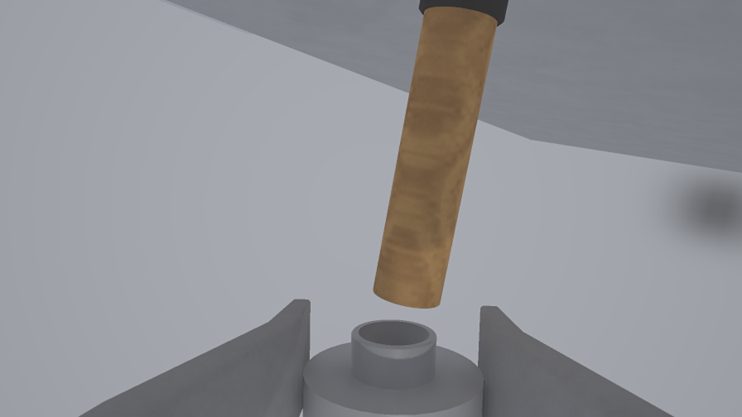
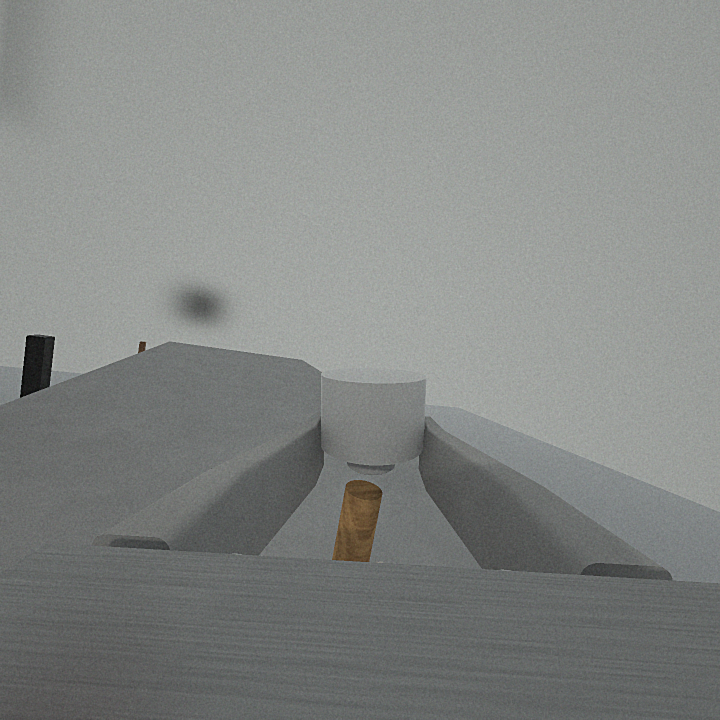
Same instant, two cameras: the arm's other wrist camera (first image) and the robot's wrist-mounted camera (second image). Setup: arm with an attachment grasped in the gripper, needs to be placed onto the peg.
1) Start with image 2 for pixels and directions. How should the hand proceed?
Swing the attachment's back end 9 degrees right and 3 degrees to the far side, pivoting on its leading end. Move the attachment 0.8 mm left and 2.7 mm to the near side. Then push it straight on.
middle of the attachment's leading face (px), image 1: (393, 332)
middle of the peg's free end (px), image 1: (406, 295)
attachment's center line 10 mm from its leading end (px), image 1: (392, 375)
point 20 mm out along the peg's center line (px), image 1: (389, 380)
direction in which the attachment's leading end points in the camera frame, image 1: [0.02, -1.00, -0.09]
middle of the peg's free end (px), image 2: (364, 489)
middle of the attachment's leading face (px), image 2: (371, 463)
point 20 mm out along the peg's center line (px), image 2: (373, 441)
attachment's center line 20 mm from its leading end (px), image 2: (372, 415)
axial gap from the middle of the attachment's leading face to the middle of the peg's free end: 9.8 mm
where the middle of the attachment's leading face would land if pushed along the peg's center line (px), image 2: (366, 486)
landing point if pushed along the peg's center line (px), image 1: (401, 291)
